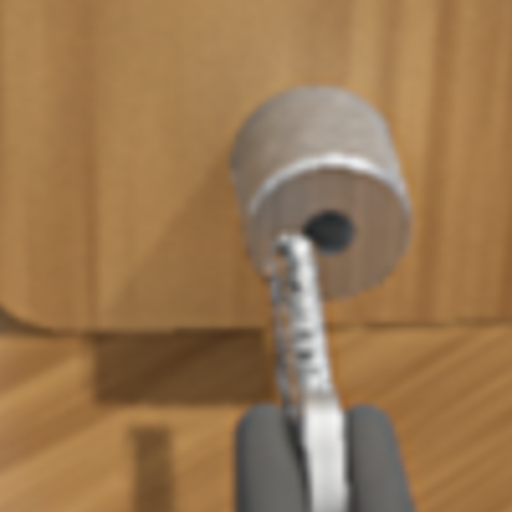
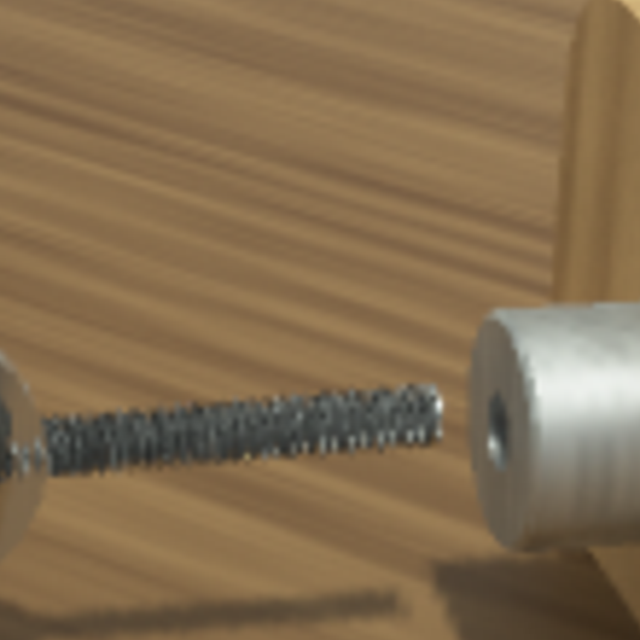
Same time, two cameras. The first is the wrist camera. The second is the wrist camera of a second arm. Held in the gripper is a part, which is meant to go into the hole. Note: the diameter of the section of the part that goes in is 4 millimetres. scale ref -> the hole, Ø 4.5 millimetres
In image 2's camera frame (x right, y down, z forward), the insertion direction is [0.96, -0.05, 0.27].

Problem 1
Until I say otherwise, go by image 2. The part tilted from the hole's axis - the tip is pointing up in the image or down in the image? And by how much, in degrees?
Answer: 1 degree up
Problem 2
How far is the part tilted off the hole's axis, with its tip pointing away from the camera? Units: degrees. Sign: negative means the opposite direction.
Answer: -3
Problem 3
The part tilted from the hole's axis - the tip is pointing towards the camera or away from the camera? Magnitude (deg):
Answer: 3 degrees towards
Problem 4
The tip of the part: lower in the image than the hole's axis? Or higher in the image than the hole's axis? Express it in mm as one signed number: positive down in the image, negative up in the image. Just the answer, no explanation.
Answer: -1.3
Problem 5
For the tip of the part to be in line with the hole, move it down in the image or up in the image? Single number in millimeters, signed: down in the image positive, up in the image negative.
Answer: +1.3
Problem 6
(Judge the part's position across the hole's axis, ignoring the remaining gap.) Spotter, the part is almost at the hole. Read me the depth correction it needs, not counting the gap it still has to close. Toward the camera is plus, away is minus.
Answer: +3.1 mm
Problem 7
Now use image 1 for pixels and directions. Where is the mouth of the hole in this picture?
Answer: [328, 233]
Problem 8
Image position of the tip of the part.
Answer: [291, 254]
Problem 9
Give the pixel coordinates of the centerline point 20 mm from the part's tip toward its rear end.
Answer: [306, 408]
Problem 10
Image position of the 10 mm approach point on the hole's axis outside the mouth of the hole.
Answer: [343, 299]
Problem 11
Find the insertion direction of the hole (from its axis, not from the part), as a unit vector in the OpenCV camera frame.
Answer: [-0.05, -0.50, 0.87]
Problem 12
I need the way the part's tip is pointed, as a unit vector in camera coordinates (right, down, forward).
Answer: [0.00, -0.53, 0.85]
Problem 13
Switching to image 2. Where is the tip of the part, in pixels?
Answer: [435, 414]
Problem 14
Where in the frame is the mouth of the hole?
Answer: [498, 432]
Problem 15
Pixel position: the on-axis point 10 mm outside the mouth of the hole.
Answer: [331, 443]
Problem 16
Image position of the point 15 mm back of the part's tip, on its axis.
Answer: [183, 435]
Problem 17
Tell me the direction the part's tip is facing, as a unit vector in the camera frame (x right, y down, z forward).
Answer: [0.97, -0.07, 0.21]
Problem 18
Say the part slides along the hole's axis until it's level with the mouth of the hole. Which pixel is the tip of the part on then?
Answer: [483, 411]
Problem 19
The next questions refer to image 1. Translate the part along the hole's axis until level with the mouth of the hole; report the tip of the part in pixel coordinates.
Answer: [288, 236]
